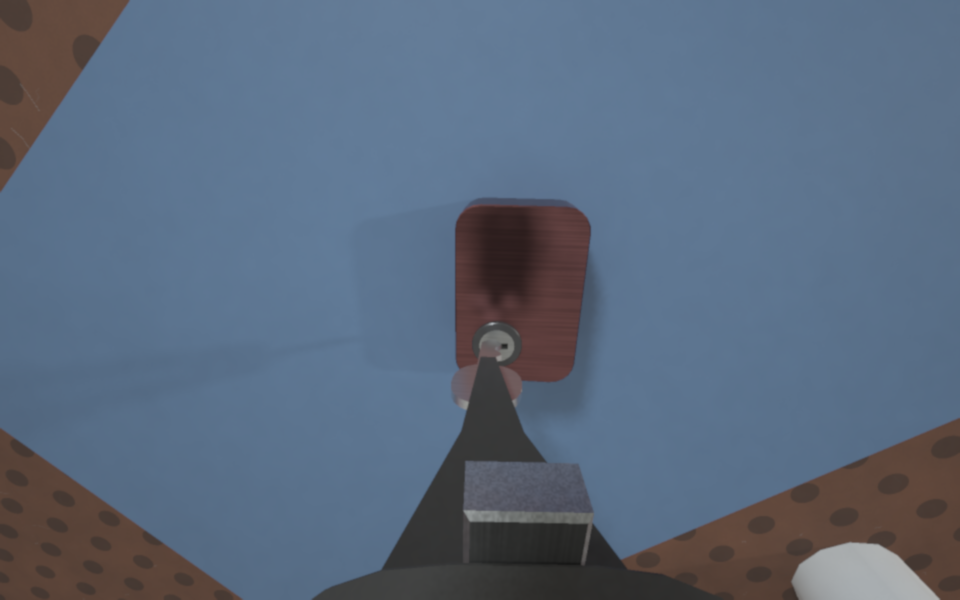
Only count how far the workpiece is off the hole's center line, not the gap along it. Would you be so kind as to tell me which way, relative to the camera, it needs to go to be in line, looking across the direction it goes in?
Away from the camera

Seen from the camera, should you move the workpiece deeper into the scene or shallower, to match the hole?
Deeper

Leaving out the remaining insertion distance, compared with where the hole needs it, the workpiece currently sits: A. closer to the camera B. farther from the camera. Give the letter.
A

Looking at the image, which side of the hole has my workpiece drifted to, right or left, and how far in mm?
Left, 1.8 mm

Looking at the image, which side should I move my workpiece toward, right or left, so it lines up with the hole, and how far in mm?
Right, 1.8 mm

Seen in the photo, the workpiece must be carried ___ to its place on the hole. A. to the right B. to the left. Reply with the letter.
A
